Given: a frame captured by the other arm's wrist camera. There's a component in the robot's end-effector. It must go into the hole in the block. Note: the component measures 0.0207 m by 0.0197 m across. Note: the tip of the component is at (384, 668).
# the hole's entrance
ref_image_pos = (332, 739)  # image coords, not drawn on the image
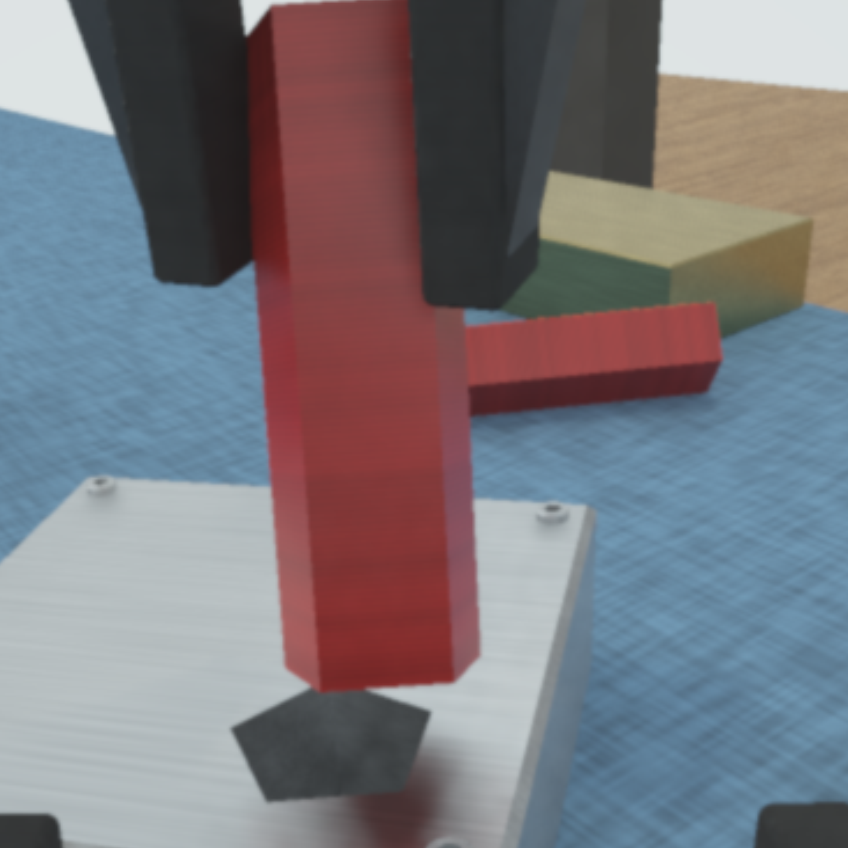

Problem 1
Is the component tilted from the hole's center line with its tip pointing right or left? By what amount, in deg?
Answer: left, 1 degree
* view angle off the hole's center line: 53 degrees
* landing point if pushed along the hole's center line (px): (389, 738)
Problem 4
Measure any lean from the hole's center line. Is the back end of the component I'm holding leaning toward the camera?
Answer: No.
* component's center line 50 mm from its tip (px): (352, 157)
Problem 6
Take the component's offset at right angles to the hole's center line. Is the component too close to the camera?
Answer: Yes.
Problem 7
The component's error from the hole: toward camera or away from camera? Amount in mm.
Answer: Toward camera, 0.7 mm.
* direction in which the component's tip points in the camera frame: [0.07, 0.98, 0.16]
